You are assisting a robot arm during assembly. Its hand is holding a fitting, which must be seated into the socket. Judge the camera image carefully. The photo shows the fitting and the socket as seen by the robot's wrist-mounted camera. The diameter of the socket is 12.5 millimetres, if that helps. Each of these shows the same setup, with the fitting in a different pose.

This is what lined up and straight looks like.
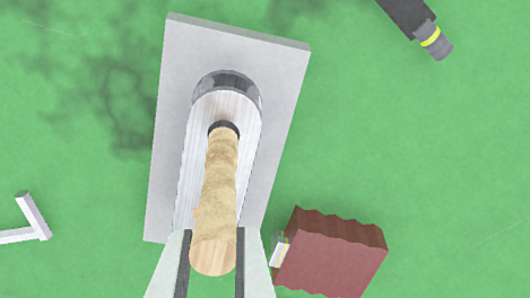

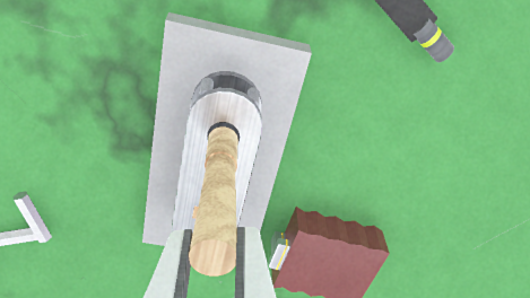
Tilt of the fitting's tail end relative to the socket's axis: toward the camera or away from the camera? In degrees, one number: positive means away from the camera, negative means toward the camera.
0.0

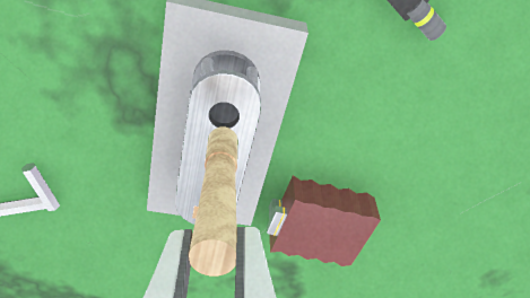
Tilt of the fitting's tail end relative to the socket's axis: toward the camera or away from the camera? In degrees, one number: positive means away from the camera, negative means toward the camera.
-6.1

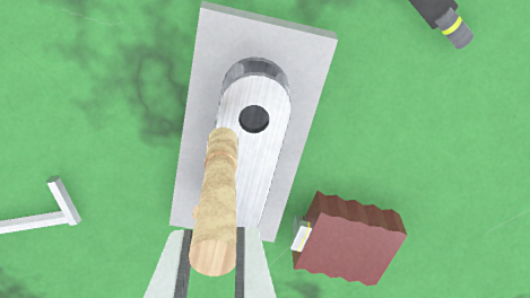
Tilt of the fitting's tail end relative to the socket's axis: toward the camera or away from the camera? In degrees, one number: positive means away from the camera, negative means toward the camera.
0.0

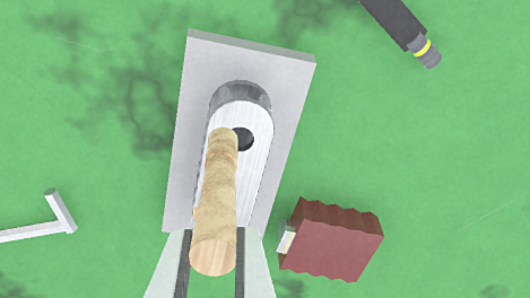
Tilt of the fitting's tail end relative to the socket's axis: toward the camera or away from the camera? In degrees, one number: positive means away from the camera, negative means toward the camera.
-2.7

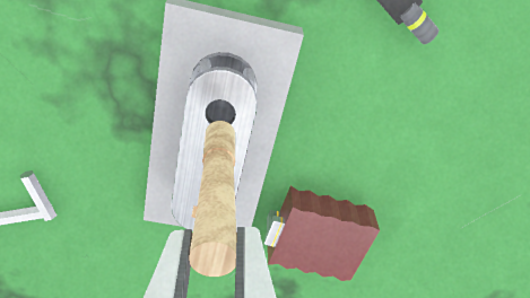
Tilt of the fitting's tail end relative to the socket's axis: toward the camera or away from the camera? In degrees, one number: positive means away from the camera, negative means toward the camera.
2.6
